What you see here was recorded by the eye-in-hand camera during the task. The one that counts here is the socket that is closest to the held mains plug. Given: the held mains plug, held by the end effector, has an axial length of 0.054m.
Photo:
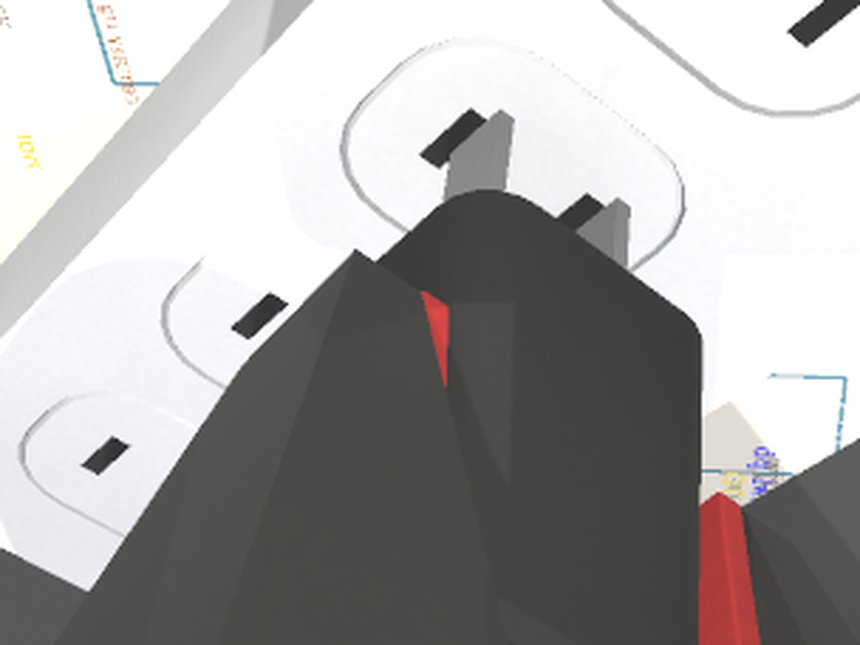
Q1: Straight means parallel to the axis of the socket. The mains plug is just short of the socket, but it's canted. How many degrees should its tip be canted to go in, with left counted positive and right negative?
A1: -1.5°
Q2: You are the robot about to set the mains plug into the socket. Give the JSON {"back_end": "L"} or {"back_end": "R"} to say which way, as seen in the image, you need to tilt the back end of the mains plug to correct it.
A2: {"back_end": "L"}
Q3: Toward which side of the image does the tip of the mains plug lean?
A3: Left
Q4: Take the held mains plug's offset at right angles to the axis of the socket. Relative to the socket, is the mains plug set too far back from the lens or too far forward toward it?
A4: Too far forward toward the lens, 3 mm.
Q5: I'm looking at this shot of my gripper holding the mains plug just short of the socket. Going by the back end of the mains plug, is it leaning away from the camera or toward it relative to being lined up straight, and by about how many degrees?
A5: Toward the camera, 2.3°
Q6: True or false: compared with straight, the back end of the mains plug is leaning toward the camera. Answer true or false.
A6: true
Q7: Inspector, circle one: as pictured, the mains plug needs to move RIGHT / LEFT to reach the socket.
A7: Left
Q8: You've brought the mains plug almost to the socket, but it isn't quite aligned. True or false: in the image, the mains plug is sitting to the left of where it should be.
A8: False
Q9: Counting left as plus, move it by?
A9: 2 mm
